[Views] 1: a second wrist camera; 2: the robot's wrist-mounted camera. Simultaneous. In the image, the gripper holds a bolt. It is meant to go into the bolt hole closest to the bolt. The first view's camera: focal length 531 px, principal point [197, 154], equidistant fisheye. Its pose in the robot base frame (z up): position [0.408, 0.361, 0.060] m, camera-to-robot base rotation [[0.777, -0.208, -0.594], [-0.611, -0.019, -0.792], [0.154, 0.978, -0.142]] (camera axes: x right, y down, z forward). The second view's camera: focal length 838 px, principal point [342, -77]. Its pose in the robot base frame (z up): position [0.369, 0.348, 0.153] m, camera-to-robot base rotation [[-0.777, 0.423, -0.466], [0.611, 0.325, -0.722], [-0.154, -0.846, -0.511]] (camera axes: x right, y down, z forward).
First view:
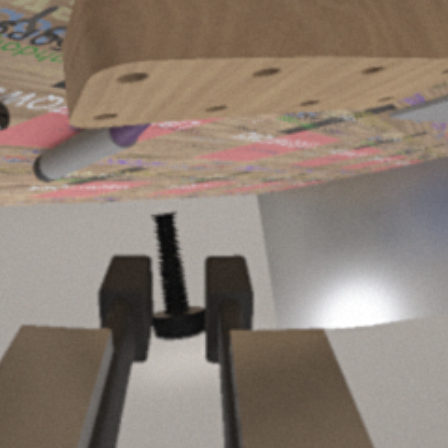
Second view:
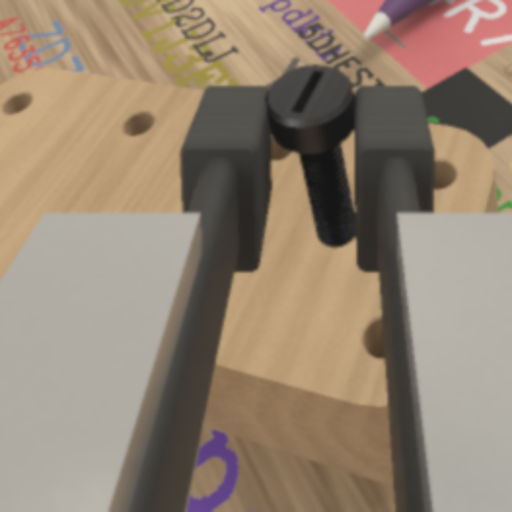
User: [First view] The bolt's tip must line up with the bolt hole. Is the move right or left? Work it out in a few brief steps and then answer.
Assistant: Tip at [163, 213], bolt hole at [133, 78]
Gap along the axis ≈ 31.8 mm
Pushed straight in, it lands at [143, 71]
Its miss has a component of 11.2 px right
Scale that way ≈ 4.4 px/mm
Offset = 11.2 / 4.4 = 2.5 mm
Answer: left
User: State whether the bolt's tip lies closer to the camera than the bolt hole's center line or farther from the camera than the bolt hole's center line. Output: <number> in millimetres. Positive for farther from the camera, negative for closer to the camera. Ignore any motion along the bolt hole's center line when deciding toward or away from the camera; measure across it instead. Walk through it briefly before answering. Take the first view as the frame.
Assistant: The first view: tip at [163, 213], bolt hole at [133, 78]
The second view: tip at [337, 231], bolt hole at [384, 336]
Let g be the gap along the axis, d the offset away from the first view's camera, and s the offset to the right in the first view
s ≈ 2.5 mm
In the first view it looks 29.2 mm out along the axis: 0.96 g + 0.3 d = 29.2
In the second view it looks 14.5 mm out along the axis: 0.55 g + 0.82 d + 0.19 s = 14.5
Solving: g = 31.7 mm, d = -4.2 mm
Answer: -4.2
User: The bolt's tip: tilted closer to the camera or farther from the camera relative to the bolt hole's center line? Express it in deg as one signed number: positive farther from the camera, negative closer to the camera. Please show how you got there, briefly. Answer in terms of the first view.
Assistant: If it were straight, the bolt would be seen about 88° from end-on
It's seen about 88° from end-on
Its tail end leans 88 - 88 = 0°
Answer: 0
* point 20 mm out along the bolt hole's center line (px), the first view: [144, 163]
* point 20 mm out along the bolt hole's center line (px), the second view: [367, 259]
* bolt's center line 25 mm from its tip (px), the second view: [309, 99]
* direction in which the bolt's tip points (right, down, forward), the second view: [0.14, 0.85, 0.50]
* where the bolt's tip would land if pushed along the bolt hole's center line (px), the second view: [368, 361]
